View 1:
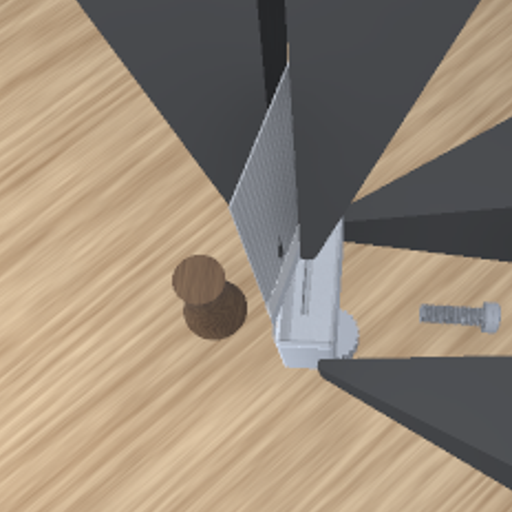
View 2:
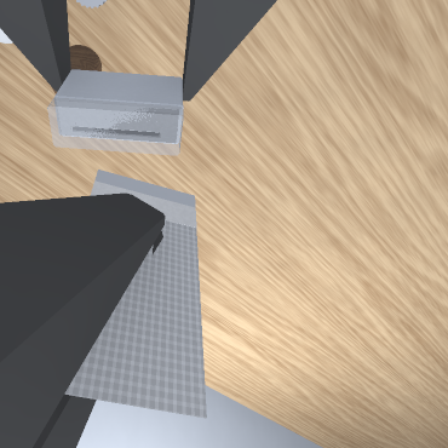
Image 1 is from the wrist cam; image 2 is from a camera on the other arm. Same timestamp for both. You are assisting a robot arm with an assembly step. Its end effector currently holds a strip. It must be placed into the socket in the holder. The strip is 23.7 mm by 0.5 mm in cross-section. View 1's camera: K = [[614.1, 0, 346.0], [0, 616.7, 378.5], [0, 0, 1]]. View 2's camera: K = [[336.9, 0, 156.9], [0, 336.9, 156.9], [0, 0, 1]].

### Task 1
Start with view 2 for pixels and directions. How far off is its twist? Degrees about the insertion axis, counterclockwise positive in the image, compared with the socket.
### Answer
-14.7
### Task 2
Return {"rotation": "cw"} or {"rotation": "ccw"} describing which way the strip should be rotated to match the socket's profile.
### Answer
{"rotation": "ccw"}
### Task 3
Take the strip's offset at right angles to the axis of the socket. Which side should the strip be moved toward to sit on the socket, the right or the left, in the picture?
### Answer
left
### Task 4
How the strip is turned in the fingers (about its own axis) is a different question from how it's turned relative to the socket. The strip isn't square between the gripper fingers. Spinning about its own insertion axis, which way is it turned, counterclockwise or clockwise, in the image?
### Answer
clockwise
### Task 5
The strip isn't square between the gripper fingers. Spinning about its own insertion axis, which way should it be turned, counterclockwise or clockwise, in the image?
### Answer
counterclockwise
